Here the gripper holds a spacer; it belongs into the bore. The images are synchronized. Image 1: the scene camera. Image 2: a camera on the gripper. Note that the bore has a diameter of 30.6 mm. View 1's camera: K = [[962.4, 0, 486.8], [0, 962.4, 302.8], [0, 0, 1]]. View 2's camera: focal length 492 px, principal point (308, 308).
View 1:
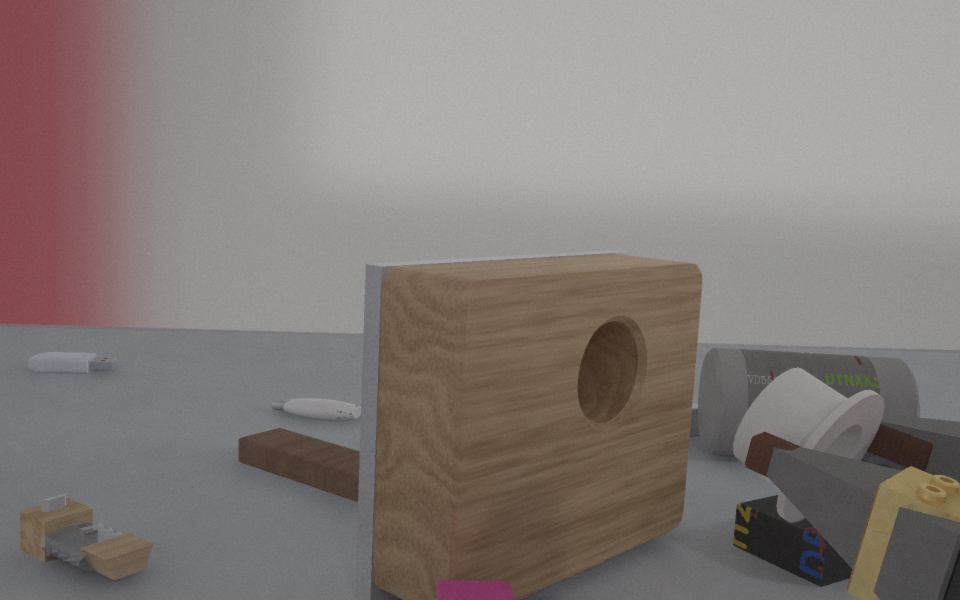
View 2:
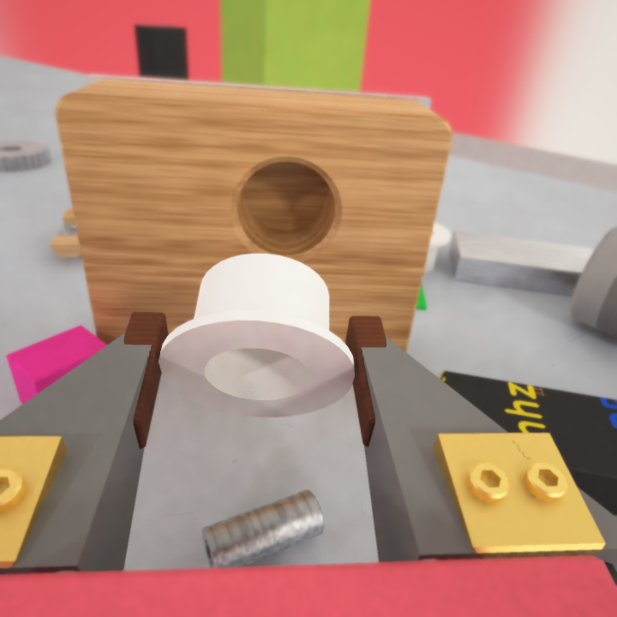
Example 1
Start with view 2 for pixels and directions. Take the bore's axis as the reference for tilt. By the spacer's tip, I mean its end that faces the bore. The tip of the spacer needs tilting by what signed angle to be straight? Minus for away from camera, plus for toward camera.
-22°
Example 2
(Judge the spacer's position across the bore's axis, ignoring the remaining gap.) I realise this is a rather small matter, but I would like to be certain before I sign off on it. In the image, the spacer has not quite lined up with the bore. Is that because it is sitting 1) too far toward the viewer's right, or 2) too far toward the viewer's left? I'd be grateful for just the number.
2
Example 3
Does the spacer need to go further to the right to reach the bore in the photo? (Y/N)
Y
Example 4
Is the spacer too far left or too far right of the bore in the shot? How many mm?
Left, 5.7 mm
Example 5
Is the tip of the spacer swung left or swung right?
It's swung right.
